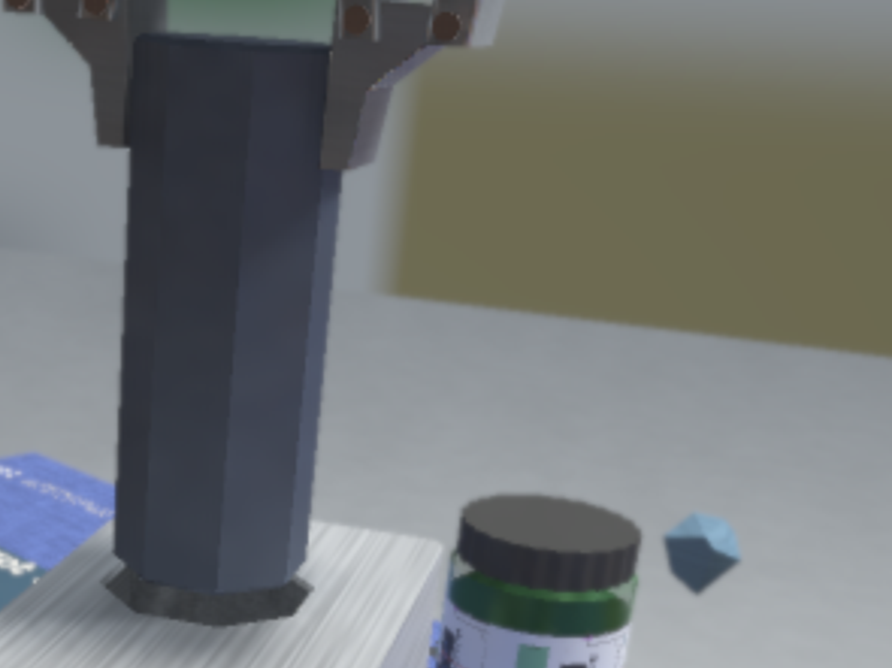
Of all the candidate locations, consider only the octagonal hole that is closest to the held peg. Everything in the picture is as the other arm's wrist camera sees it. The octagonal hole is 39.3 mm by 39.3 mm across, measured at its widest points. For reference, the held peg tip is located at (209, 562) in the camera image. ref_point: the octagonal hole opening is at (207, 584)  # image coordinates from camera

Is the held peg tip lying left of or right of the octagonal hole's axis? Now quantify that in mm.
0 mm
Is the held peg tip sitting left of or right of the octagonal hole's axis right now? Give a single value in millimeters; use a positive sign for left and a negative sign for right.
0
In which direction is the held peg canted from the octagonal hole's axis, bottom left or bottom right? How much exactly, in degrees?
0°
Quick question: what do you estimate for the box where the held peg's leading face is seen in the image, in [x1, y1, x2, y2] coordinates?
[123, 532, 296, 594]
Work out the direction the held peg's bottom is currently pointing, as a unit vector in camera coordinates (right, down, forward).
[-0.06, 0.92, 0.39]
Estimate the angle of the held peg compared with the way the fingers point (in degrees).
0
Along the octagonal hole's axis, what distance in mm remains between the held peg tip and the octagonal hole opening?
5 mm
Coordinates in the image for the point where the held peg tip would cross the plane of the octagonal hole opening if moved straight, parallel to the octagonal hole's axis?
(208, 583)
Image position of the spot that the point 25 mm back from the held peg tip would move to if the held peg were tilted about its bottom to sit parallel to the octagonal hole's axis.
(217, 443)
